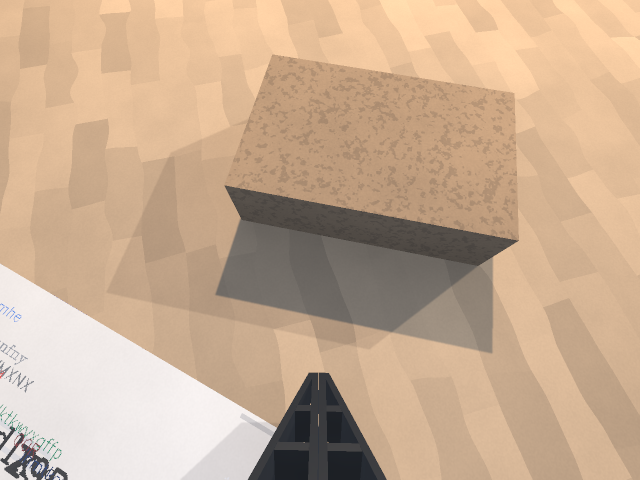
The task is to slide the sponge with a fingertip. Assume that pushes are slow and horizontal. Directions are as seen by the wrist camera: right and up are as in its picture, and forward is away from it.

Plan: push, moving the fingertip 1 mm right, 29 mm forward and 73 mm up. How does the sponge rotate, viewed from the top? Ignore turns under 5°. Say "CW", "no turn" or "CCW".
CW
